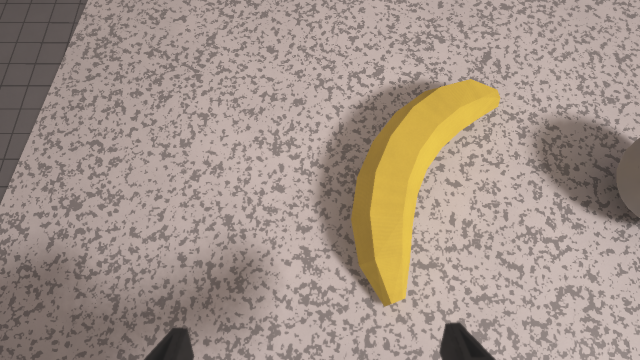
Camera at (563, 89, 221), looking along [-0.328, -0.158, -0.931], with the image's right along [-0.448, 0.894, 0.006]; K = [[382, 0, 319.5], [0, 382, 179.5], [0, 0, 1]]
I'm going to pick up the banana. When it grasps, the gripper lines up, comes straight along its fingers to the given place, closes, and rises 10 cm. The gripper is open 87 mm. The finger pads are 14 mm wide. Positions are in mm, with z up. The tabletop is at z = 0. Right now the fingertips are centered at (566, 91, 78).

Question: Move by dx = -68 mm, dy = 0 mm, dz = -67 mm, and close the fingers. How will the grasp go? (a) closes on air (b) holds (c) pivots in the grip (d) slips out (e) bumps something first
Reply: b
